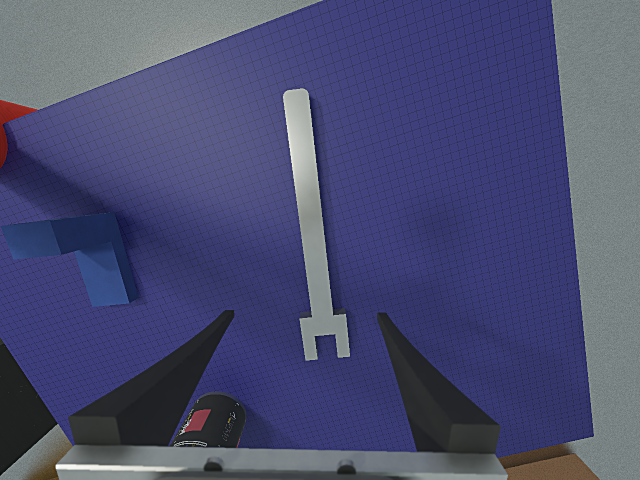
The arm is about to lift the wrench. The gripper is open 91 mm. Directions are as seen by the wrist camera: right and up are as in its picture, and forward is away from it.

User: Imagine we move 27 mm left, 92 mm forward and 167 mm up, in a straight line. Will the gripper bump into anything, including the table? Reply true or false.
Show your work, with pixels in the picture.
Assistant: Path of the gripper's tip: (305, 314) to (284, 121)
Height above the table: 134 mm to 7 mm
Nothing is in the way.
Answer: false

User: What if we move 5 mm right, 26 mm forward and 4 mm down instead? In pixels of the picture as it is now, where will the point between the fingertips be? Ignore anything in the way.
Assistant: (313, 309)

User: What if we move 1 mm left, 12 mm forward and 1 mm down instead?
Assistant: (304, 310)

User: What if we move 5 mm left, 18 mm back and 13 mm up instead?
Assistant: (293, 300)

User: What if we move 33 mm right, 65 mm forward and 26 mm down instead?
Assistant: (346, 320)

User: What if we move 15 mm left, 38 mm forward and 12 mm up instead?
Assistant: (289, 284)

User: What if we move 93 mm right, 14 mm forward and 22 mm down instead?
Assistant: (441, 340)

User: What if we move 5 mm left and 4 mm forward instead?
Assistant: (297, 312)

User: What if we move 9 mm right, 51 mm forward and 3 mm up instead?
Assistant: (319, 292)
